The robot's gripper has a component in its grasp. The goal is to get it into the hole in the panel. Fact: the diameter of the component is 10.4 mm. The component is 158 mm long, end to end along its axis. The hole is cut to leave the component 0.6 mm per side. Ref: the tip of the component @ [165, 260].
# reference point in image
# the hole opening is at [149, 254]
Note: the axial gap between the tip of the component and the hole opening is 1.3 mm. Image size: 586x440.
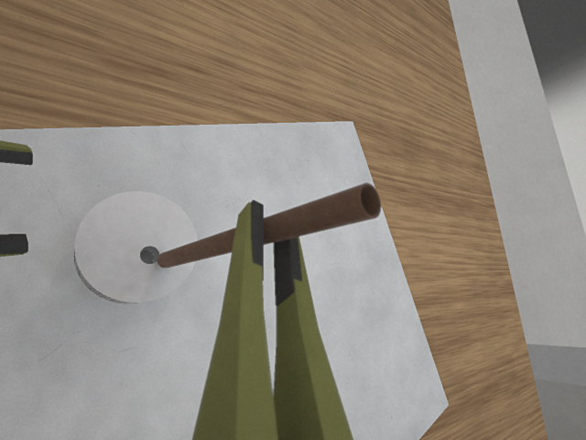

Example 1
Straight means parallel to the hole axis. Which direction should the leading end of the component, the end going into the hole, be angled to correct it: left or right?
right

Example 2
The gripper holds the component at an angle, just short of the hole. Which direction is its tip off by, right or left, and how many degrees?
Left, 7 degrees

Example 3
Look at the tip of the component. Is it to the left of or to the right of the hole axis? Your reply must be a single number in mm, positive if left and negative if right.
-9

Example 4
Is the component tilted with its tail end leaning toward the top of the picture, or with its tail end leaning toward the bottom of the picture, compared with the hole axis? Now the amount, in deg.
1° down

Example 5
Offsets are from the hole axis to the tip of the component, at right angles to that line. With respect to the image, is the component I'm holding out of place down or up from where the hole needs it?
down

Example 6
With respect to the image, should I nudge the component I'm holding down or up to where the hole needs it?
up

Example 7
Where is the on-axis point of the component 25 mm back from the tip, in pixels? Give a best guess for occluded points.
[181, 255]

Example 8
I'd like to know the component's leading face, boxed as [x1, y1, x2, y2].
[157, 252, 173, 268]

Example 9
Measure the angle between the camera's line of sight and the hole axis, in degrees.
13

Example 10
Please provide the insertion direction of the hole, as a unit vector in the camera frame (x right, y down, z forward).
[-0.56, 0.23, 0.79]

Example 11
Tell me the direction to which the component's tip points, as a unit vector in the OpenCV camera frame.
[-0.66, 0.20, 0.73]

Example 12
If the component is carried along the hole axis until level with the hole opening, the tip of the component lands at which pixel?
[165, 260]

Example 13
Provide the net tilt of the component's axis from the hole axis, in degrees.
7
